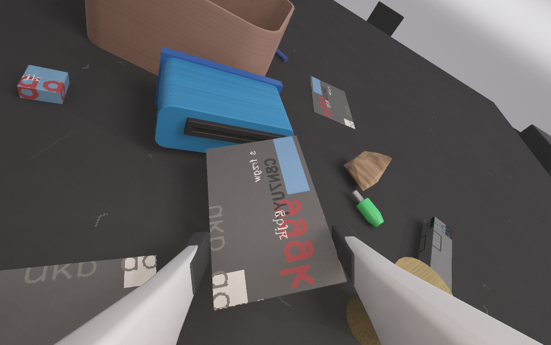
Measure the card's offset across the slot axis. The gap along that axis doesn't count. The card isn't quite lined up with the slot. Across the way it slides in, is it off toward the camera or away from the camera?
toward

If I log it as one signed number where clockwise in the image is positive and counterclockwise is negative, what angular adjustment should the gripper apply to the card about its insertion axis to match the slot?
26°

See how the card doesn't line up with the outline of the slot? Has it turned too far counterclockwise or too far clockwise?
counterclockwise

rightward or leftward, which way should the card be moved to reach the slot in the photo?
leftward
